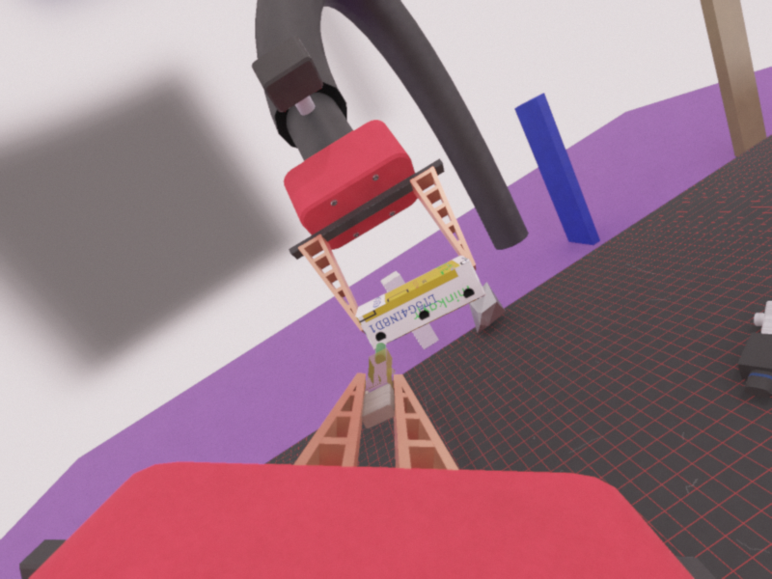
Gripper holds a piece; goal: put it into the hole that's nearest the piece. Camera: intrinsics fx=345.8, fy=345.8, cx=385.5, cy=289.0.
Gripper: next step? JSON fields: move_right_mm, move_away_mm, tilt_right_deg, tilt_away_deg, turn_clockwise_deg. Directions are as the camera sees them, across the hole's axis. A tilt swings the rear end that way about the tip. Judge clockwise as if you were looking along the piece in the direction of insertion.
{"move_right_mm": -0.2, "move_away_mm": -0.3, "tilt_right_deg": 0, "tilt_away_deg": 0, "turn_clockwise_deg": 0}
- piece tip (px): (380, 347)
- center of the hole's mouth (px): (380, 336)
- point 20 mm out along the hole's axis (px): (380, 349)
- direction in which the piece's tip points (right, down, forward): [0.00, -0.20, 0.98]
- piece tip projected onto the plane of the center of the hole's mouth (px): (381, 337)
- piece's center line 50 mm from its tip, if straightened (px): (379, 389)
